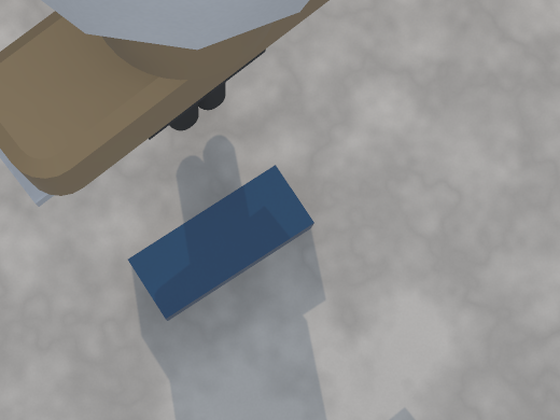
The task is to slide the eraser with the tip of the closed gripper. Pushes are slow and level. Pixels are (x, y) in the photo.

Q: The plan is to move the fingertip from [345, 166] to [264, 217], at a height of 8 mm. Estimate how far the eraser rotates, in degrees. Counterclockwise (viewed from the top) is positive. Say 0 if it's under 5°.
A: 0

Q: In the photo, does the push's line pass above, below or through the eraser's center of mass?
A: Through it

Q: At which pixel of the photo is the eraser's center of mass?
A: [221, 243]

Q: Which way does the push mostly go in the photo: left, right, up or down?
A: left
